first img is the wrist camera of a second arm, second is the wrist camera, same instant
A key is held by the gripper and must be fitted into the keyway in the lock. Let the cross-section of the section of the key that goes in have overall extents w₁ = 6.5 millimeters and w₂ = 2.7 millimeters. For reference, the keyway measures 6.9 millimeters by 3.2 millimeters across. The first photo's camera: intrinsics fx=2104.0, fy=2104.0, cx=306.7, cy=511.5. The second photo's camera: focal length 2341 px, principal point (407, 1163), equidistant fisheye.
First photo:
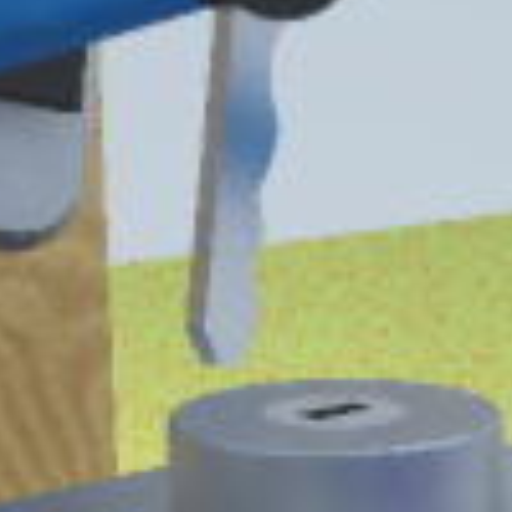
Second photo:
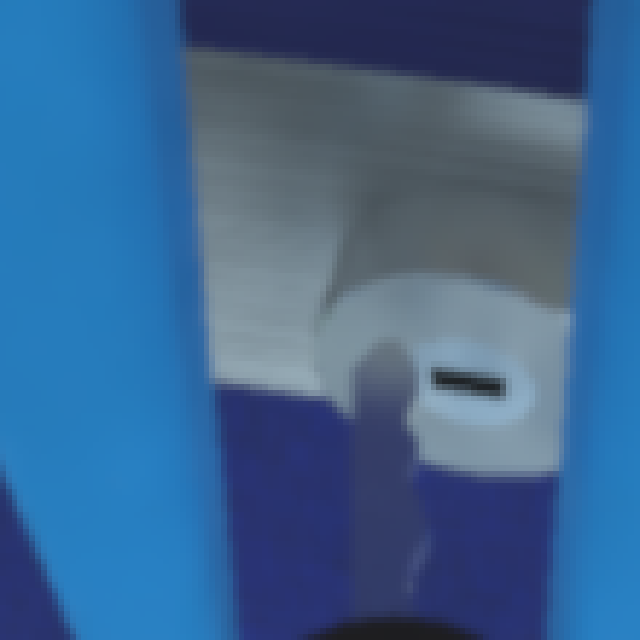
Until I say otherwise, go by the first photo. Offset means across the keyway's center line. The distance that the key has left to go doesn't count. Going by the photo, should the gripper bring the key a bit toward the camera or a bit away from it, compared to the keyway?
A bit toward the camera, 1.8 mm.
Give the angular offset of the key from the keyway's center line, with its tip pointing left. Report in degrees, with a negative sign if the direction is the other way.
+7
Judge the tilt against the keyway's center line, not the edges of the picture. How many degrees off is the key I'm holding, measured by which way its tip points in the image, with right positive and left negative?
-7°
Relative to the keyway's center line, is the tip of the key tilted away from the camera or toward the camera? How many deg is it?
toward, 12°
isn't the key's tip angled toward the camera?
yes
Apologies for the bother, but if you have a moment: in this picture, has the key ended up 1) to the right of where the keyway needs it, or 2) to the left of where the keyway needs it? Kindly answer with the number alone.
2
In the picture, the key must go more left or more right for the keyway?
More right
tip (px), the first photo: (220, 366)
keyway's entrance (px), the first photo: (334, 411)
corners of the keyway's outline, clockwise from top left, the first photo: (292, 415), (351, 402), (376, 407), (317, 420)
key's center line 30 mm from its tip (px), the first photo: (252, 19)
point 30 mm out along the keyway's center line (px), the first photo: (329, 58)
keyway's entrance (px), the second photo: (468, 382)
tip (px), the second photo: (389, 351)
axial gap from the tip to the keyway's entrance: 3.8 mm
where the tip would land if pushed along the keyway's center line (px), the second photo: (398, 318)
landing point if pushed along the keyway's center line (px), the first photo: (221, 409)
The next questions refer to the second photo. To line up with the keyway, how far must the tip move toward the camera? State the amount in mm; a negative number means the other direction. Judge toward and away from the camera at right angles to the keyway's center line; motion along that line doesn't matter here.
-6.7
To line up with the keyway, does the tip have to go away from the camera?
yes
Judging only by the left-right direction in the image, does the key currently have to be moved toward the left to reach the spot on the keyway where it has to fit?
No
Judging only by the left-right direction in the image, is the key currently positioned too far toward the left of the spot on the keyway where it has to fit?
Yes
